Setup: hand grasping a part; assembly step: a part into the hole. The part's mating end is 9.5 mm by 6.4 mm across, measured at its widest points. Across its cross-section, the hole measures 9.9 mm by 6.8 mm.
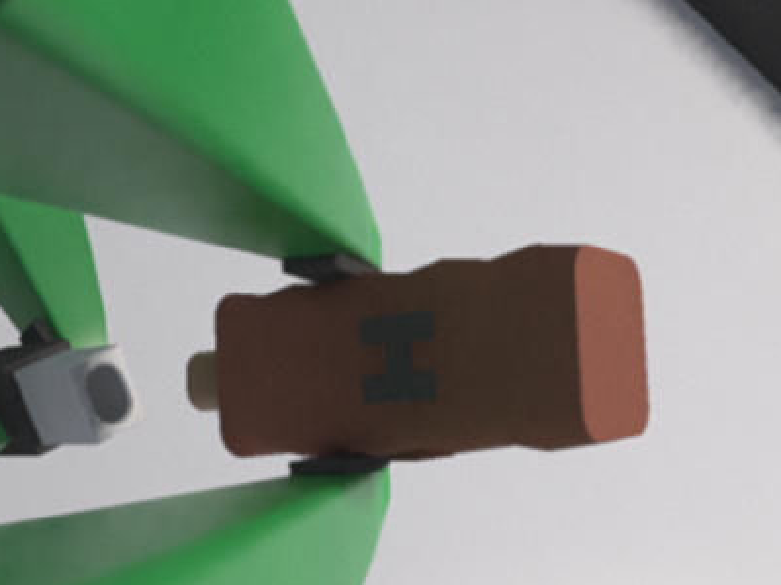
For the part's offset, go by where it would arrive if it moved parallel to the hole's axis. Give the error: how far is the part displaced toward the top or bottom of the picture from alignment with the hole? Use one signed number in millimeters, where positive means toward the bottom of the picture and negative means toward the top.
-1 mm
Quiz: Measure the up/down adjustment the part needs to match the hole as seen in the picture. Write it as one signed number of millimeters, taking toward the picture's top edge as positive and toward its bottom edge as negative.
-1 mm
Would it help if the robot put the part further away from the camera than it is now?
No
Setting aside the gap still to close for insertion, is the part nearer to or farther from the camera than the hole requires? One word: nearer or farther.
farther
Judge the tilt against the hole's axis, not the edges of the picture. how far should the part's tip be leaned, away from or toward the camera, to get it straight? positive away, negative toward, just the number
+3°
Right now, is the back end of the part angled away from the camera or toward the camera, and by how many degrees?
Away from the camera, 3 degrees
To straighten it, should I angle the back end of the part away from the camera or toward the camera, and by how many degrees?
Toward the camera, 3 degrees
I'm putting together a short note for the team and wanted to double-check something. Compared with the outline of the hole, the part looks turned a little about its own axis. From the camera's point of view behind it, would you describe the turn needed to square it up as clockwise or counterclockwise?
Counterclockwise
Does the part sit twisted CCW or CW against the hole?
It sits twisted 22° CW.
